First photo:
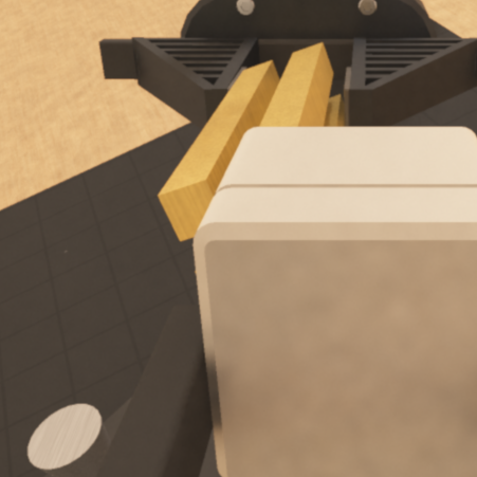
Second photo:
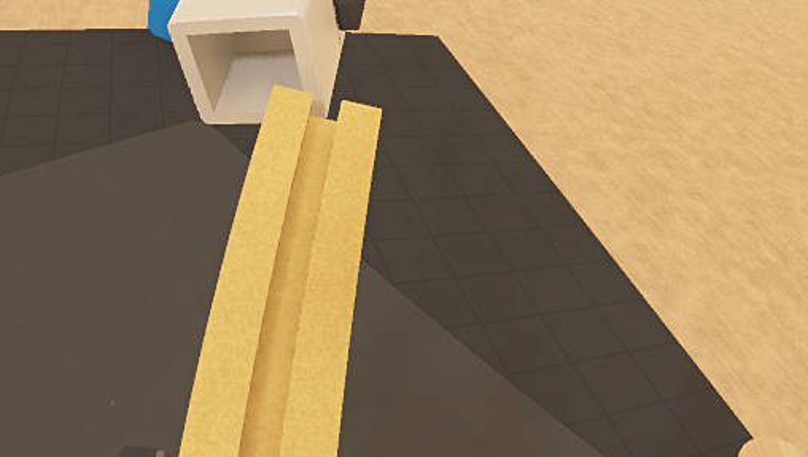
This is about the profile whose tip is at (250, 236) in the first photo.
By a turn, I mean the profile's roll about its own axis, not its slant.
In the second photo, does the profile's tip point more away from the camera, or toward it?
Away
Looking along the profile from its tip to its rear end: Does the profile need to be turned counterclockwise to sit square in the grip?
No
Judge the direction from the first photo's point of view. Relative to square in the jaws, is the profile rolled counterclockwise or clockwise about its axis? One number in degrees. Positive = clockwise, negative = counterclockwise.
-19
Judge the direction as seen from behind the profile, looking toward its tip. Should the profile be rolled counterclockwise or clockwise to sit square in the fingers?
Counterclockwise
